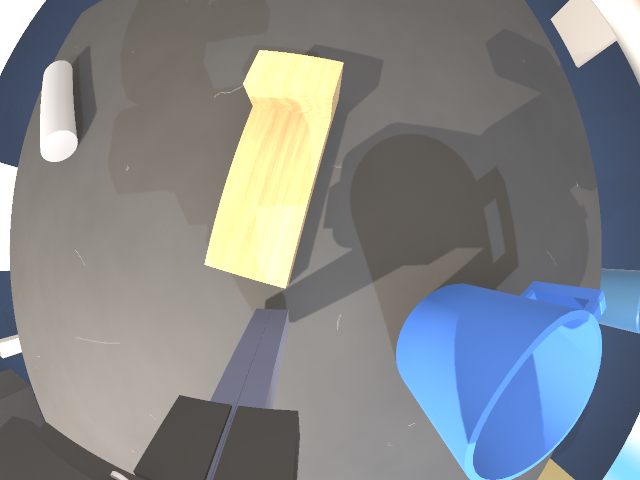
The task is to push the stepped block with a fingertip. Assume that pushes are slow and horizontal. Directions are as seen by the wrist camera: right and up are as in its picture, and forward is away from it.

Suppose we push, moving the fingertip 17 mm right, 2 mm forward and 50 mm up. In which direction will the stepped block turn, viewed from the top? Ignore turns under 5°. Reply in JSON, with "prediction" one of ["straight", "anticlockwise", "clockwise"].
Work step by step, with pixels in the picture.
The push goes from (272, 318) to (301, 233).
In the picture, it goes mostly up.
The center of mass is at (279, 148). Projected to the push's height, it's at (281, 153).
The push's line passes right of the center of mass.
Pushing up, right of the center of mass, turns it counterclockwise.
Answer: {"prediction": "anticlockwise"}

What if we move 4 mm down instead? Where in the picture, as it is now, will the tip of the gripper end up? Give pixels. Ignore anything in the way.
(273, 324)

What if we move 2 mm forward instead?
(273, 317)
